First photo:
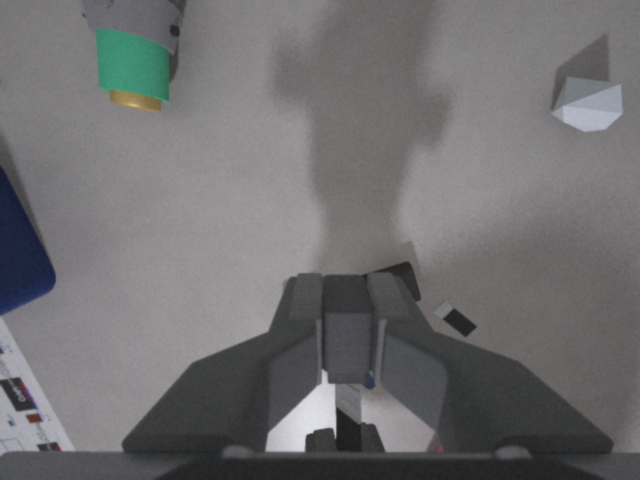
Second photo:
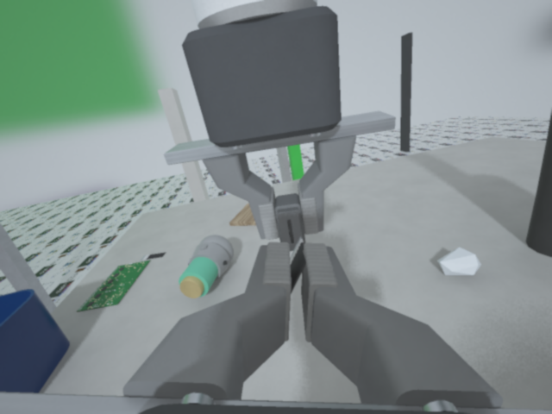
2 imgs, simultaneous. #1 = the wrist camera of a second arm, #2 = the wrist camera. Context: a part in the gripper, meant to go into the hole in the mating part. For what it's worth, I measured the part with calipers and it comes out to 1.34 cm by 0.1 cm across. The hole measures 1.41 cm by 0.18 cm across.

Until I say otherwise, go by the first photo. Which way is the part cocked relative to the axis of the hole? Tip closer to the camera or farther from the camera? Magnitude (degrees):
Farther, 16°

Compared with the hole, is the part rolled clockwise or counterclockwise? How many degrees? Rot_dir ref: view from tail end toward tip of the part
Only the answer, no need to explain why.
Clockwise, 34°

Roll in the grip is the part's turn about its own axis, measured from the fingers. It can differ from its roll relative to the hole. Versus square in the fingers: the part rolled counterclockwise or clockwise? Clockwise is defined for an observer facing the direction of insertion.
Clockwise

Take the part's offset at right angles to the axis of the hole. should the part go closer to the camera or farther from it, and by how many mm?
closer to the camera, 3 mm

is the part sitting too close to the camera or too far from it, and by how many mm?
too far from the camera, 3 mm

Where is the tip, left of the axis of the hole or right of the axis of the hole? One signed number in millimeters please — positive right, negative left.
+1

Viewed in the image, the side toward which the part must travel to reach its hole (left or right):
Left
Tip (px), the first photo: [347, 384]
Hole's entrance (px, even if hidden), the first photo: [344, 358]
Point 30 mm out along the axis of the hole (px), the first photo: [343, 432]
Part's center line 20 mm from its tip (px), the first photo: [348, 443]
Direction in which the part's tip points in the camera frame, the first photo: [-0.01, -1.00, 0.06]
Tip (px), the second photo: [295, 249]
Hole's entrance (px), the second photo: [290, 232]
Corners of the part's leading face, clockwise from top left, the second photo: [300, 236], [302, 237], [290, 262], [288, 261]
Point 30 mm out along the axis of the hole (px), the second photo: [292, 265]
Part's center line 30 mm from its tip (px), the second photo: [296, 271]
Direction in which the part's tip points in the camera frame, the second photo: [0.05, -0.06, 1.00]
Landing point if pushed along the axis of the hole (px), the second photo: [294, 236]
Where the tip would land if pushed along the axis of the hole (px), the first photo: [347, 352]

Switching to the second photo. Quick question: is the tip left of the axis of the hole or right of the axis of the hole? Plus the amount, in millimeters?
Right, 2 mm

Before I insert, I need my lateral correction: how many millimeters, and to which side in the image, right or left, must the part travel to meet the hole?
2 mm, left

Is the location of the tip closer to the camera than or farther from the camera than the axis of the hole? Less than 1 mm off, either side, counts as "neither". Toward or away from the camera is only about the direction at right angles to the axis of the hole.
Farther

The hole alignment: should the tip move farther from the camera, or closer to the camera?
Closer
